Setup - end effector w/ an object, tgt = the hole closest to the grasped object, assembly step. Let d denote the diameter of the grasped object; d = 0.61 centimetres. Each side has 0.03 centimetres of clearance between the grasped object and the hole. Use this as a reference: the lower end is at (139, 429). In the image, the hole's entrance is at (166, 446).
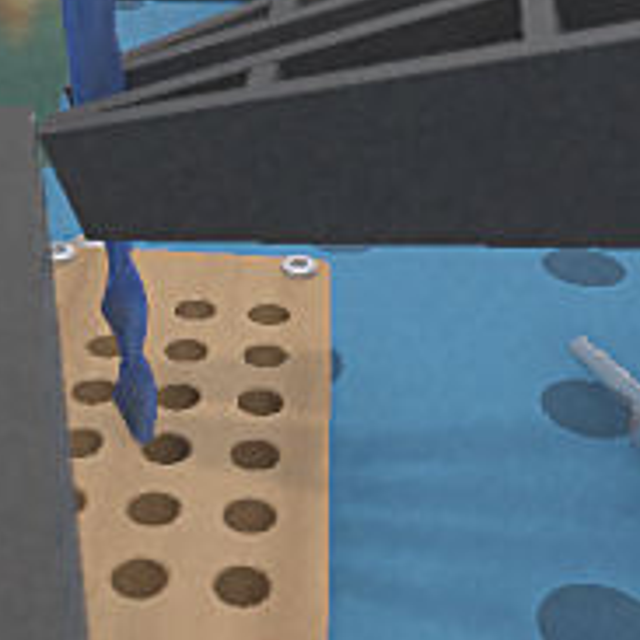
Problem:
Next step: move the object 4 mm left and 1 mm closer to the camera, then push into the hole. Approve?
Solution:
Not yet. That move goes the wrong way. Tilt the object's upper end 5° right and 9° farther from the camera, pivoting on its lower end. Shift the object 4 mm right and 1 mm closer to the camera. Then guide it straight in.
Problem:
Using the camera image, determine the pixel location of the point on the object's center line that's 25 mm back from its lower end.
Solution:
(121, 282)
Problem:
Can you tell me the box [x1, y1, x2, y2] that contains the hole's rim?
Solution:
[141, 431, 191, 462]
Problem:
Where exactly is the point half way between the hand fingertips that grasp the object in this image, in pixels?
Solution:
(79, 154)
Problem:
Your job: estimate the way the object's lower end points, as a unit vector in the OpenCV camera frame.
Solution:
[0.06, 0.89, 0.45]
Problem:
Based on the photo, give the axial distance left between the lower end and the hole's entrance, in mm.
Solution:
2
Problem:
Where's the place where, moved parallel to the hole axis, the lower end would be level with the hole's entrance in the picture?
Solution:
(139, 444)
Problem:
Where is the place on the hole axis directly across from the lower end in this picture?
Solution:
(166, 432)
